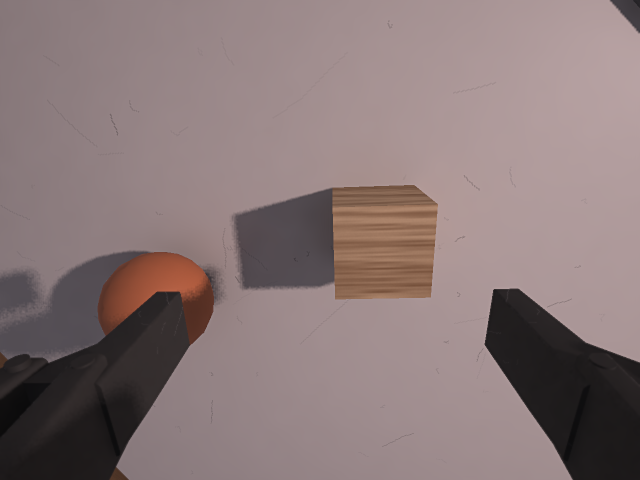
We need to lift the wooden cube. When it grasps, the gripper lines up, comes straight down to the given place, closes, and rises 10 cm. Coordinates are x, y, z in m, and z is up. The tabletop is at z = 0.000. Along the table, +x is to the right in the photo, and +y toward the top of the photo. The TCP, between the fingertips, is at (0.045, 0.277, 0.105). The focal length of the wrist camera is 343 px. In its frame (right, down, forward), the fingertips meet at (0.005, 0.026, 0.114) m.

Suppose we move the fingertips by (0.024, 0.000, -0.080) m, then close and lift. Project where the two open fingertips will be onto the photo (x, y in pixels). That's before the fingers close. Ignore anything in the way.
(286, 240) and (470, 237)

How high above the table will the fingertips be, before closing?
0.025 m

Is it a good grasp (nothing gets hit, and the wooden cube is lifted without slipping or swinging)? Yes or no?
Yes

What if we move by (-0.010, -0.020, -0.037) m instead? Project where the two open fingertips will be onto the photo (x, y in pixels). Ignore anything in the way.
(201, 311) and (422, 310)

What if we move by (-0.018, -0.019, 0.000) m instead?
(143, 364) and (427, 364)

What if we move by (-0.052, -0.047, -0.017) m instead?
(97, 390) and (329, 391)

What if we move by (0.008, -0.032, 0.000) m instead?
(217, 395) and (495, 396)
